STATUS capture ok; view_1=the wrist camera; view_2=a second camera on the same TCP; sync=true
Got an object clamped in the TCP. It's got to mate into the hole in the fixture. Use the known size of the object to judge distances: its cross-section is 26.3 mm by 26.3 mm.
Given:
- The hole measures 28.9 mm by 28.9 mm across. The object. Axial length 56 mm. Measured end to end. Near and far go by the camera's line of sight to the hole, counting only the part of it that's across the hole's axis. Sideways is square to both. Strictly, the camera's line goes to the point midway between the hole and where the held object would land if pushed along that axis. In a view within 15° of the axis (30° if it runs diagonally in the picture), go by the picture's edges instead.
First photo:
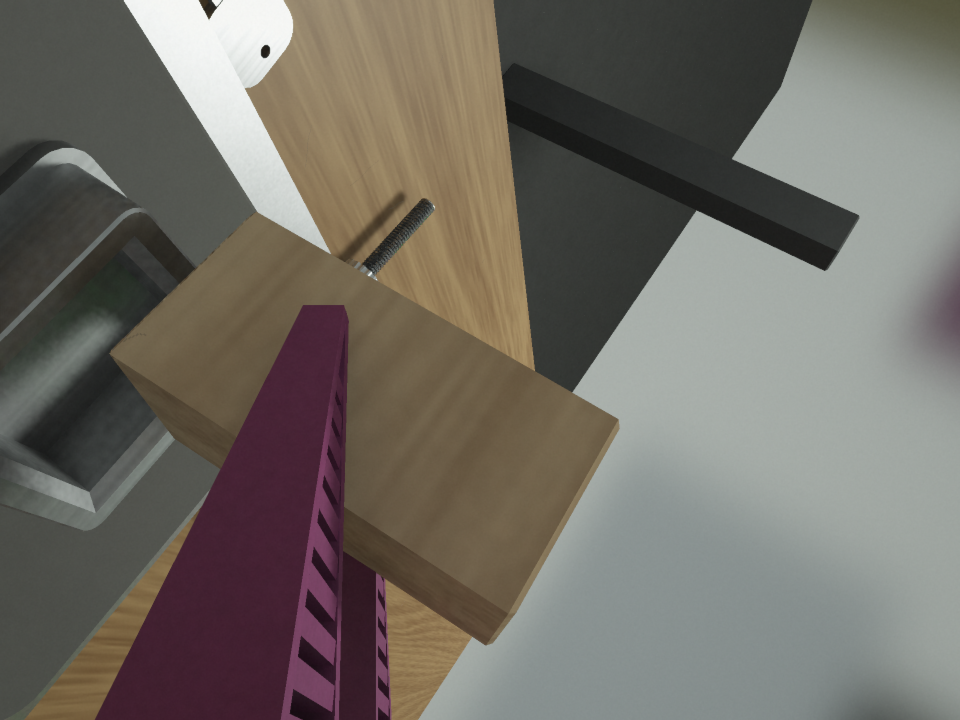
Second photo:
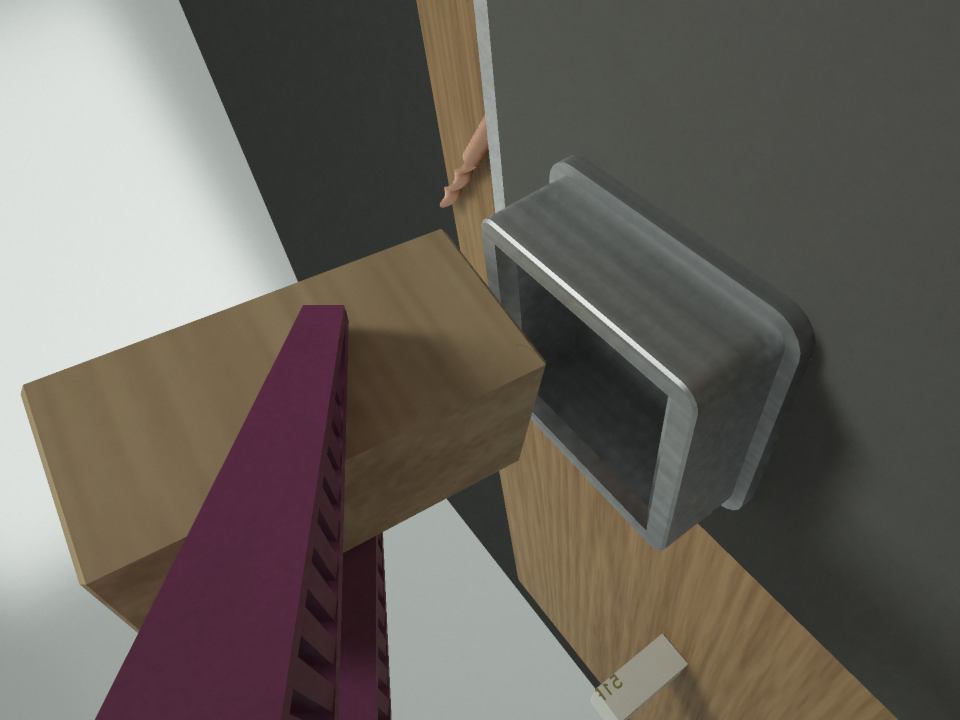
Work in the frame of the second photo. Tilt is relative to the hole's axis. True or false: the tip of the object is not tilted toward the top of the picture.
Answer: True

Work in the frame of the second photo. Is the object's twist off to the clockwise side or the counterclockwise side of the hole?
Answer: clockwise

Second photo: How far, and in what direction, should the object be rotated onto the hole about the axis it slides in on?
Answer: 9 degrees counterclockwise

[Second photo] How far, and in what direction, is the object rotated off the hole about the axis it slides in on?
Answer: 9 degrees clockwise

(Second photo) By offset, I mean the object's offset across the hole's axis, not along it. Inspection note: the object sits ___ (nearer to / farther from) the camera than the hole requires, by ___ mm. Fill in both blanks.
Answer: Farther from, 7 mm

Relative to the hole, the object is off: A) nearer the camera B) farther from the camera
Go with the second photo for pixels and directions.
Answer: B

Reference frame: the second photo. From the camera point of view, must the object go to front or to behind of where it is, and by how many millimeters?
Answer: To front, 7 mm

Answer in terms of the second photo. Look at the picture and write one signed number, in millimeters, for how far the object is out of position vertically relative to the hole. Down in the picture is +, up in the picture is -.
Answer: -12 mm

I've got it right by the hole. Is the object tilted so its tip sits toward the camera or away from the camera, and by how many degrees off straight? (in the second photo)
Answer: Tip away from the camera, 4°
